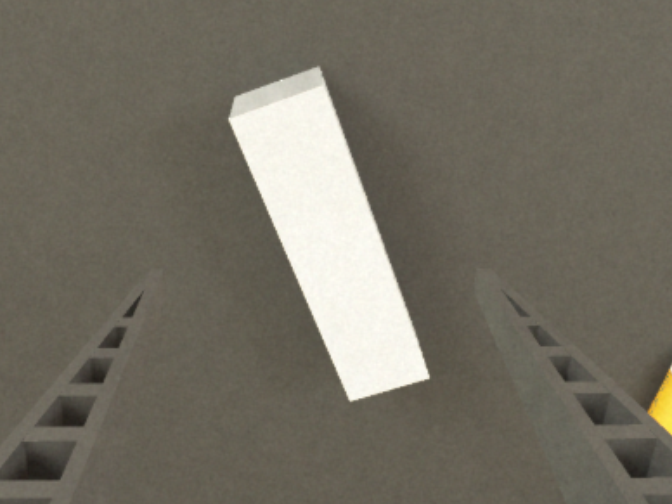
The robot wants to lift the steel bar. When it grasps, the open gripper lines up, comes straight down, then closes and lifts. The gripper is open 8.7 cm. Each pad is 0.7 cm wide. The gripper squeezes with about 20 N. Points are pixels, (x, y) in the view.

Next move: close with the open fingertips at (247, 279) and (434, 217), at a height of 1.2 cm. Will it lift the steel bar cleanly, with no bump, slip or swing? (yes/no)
yes
